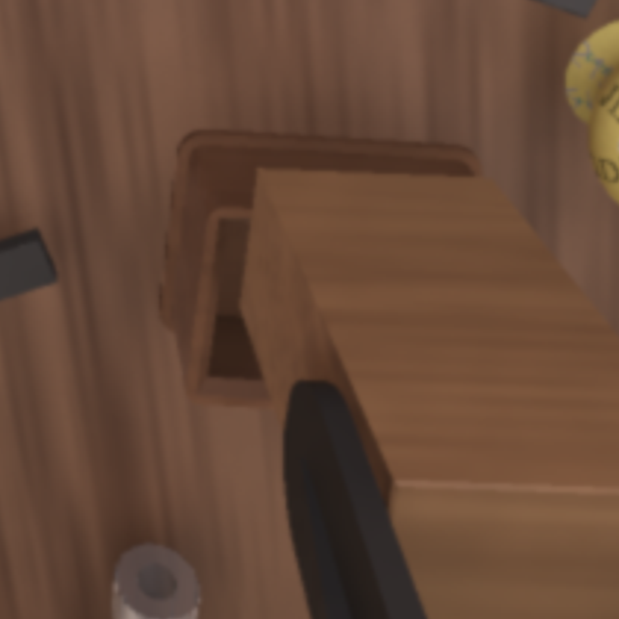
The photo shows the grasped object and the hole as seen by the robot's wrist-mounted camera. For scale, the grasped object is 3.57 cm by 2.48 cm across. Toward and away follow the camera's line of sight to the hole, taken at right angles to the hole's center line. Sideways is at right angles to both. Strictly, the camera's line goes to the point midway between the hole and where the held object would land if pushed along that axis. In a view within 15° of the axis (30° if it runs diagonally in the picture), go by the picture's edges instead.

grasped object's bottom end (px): (362, 241)
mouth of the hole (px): (347, 317)
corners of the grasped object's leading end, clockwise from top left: (257, 167), (490, 176), (462, 312), (239, 304)
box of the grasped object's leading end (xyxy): [239, 167, 490, 312]
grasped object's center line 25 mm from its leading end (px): (427, 361)
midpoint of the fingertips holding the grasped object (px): (458, 422)
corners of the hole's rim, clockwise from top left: (230, 228), (493, 245), (459, 402), (209, 386)
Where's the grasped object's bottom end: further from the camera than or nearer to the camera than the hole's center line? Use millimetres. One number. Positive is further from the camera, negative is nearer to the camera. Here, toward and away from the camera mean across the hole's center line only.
-12.9
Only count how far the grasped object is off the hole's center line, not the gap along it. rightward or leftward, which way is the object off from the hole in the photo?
rightward
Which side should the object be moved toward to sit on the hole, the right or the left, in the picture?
left
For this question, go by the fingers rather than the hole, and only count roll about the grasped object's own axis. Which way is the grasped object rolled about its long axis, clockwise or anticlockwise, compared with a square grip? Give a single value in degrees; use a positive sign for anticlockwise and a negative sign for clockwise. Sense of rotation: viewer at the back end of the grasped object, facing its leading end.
0
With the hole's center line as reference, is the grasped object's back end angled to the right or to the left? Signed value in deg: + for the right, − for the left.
1
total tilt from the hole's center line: 2°
